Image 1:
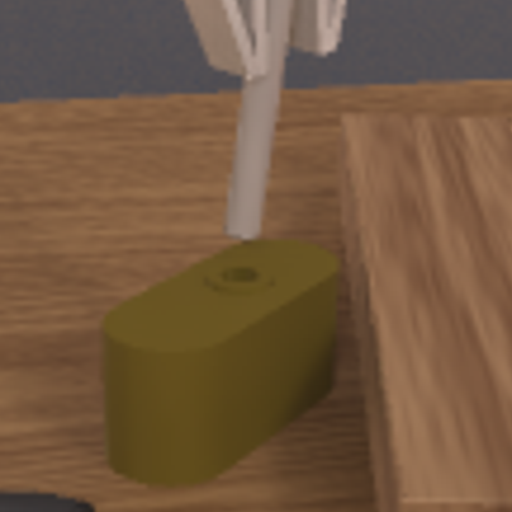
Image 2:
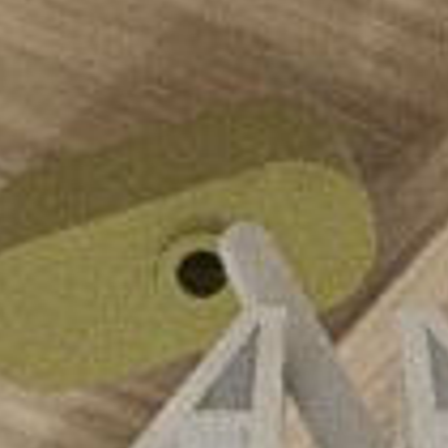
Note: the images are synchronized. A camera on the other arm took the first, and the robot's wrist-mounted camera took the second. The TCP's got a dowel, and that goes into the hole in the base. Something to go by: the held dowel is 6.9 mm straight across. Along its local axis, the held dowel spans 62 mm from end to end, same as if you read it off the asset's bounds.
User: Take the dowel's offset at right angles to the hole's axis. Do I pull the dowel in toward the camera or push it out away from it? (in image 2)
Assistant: Push it out away from the camera, 5.8 mm.
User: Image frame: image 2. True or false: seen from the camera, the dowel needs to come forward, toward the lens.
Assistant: False
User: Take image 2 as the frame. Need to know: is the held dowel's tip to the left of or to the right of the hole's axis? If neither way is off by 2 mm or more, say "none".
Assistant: Right
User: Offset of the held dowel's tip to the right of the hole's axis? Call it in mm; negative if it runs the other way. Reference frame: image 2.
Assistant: 6.1
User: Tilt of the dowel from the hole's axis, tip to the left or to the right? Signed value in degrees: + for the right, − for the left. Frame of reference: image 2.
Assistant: -8
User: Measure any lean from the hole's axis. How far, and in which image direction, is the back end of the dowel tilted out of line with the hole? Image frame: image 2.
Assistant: 8° to the right
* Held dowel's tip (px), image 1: (240, 236)
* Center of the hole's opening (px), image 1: (239, 274)
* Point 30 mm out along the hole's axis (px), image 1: (242, 122)
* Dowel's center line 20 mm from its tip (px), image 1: (255, 135)
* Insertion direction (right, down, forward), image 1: [-0.04, 0.93, 0.36]
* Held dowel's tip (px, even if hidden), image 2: (243, 243)
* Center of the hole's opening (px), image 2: (202, 274)
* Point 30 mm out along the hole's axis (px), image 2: (215, 385)
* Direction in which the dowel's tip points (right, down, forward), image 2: [-0.26, -0.42, 0.87]
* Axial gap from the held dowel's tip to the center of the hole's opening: 4.5 mm
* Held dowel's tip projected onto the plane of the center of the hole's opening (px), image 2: (240, 229)
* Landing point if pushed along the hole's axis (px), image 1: (240, 257)
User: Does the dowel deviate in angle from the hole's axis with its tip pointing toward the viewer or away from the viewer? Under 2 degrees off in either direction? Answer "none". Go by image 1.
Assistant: Toward
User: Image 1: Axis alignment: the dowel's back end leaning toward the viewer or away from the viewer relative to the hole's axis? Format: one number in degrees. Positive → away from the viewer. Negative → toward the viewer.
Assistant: 5
